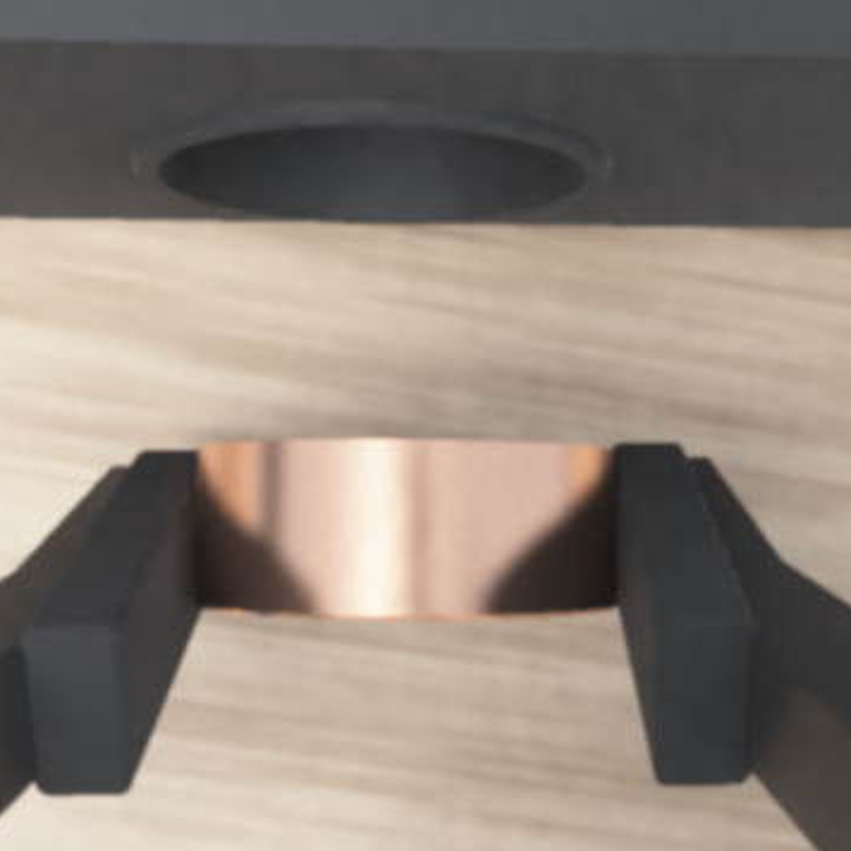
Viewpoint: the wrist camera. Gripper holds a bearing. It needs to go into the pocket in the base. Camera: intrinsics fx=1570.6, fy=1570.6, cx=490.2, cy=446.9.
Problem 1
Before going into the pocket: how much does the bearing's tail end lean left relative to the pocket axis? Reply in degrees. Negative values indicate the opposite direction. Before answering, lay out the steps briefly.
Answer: Leading end at [409, 451]
10 mm back along its center line: [408, 571]
If it were straight, that would be at [409, 571]
The difference has a component of 1.3 px left
At about 12.11 px/mm, that's 1.3 / 12.11 = 0.1 mm
Its tail end leans asin(0.1 / 10) = 1° that way, so its leading end points right
Answer: 1

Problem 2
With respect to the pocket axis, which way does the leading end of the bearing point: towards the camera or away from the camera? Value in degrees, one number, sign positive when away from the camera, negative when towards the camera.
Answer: 0

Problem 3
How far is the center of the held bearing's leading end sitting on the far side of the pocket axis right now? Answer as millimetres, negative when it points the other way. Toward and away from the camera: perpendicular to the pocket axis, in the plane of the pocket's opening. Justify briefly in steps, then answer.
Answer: Leading end at [409, 451], pocket at [373, 180]
Gap along the axis ≈ 22.1 mm
Pushed straight in, it lands at [408, 187]
Its miss has a component of 6.6 px away from the camera
Scale that way ≈ 2.66 px/mm
Offset = 6.6 / 2.66 = 2.5 mm
Answer: 2.5
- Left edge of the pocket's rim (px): [158, 178]
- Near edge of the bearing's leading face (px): [411, 439]
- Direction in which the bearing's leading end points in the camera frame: [0.01, -1.00, 0.05]
